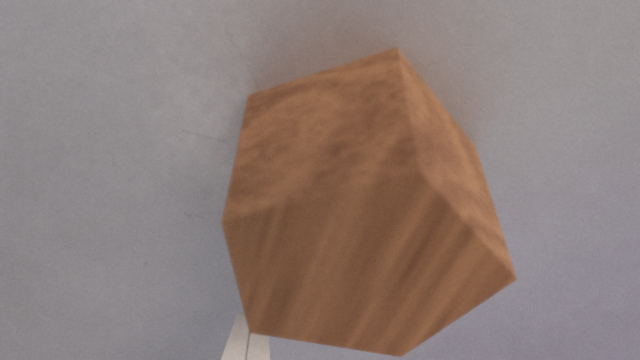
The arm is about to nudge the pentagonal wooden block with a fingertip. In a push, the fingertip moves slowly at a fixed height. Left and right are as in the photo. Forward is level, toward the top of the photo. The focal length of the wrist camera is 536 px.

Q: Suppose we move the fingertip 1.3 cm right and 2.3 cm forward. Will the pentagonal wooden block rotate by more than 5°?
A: No

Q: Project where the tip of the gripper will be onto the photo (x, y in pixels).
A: (312, 249)
